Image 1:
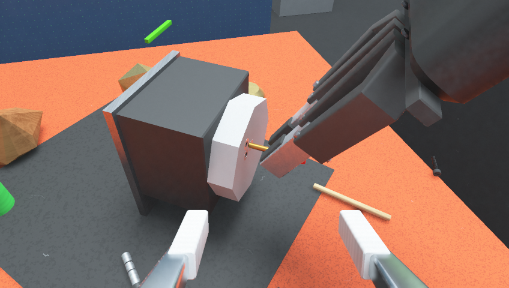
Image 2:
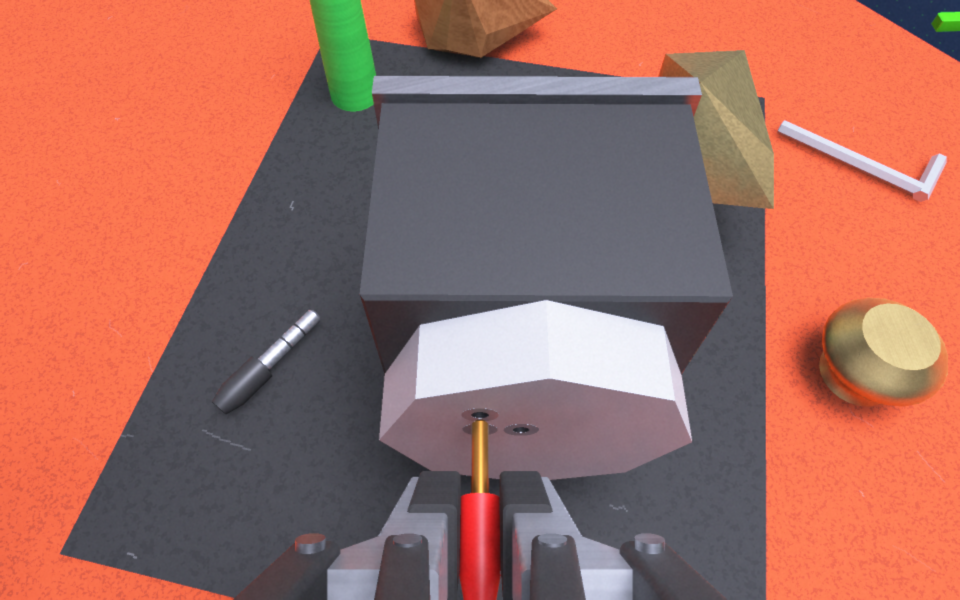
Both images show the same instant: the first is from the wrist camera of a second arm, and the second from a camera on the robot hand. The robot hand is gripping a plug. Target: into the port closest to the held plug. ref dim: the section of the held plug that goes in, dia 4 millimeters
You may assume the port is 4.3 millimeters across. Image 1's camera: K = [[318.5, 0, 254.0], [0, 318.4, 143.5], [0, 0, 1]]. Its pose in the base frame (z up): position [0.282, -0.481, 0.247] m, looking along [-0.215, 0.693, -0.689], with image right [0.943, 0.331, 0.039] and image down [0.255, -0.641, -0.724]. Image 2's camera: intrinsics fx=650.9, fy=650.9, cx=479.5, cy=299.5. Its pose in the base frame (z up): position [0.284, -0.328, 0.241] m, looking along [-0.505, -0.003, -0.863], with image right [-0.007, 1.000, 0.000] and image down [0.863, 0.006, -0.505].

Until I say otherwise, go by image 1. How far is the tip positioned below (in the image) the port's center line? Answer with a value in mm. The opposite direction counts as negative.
0
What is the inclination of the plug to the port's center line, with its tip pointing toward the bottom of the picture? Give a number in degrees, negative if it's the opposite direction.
0
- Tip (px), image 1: (248, 144)
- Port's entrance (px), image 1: (246, 144)
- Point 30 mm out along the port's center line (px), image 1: (287, 155)
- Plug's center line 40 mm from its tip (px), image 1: (304, 159)
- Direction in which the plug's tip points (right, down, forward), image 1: [-0.95, -0.25, 0.21]
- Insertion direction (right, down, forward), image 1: [-0.94, -0.25, 0.21]
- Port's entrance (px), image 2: (480, 415)
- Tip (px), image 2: (480, 421)
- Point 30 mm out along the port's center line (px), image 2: (479, 546)
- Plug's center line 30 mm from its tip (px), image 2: (480, 554)
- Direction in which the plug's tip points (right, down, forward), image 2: [0.00, -0.86, 0.51]
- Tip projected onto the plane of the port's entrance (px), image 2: (480, 414)
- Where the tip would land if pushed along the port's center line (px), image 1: (246, 144)
